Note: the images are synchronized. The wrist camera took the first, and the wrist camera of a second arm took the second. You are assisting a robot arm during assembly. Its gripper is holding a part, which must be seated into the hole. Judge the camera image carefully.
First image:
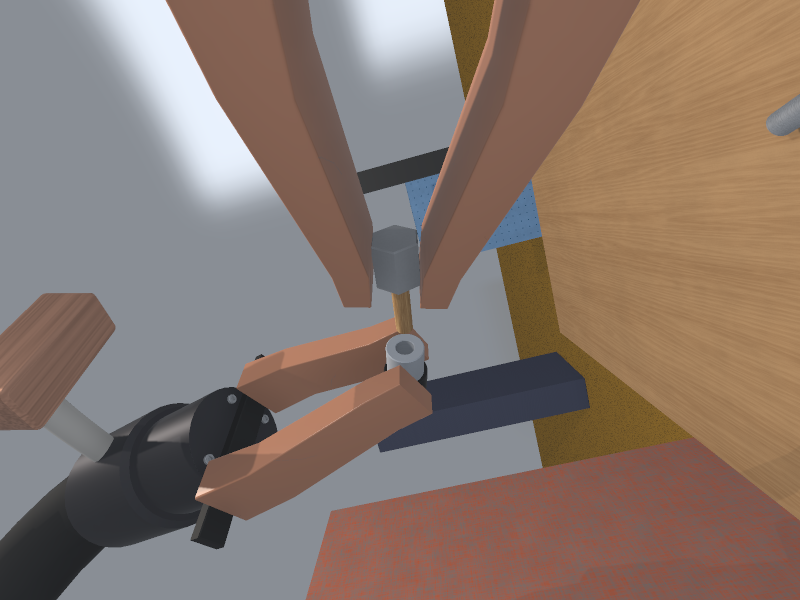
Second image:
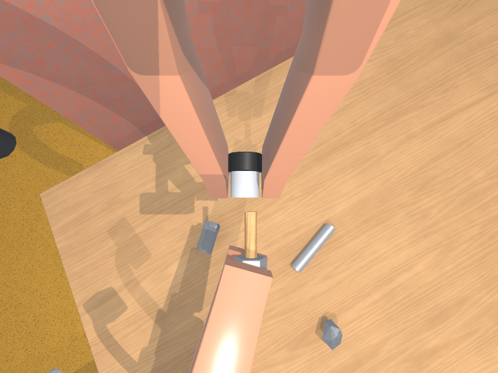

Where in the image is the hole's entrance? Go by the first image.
(405,347)
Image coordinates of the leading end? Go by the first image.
(404,327)
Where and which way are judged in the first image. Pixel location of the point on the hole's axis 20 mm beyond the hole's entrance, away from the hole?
(404,311)
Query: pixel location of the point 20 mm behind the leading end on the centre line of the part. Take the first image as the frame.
(400,289)
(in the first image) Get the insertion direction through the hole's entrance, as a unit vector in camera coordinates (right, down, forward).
[0.03, 0.75, 0.66]
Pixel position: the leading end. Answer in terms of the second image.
(250,211)
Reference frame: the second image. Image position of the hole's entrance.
(244,197)
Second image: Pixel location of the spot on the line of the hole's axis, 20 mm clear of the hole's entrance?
(244,233)
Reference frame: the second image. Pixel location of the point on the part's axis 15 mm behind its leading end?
(250,239)
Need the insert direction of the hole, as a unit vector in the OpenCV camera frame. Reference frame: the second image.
[0.01, -1.00, 0.03]
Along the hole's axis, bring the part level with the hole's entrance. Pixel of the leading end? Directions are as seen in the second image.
(250,197)
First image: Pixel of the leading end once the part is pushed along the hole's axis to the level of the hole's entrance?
(404,341)
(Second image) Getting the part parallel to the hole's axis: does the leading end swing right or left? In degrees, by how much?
0.2 degrees right
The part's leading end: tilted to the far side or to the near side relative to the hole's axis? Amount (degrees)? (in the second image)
3.6 degrees to the far side
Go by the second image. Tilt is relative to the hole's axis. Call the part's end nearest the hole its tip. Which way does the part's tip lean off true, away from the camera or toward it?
Away
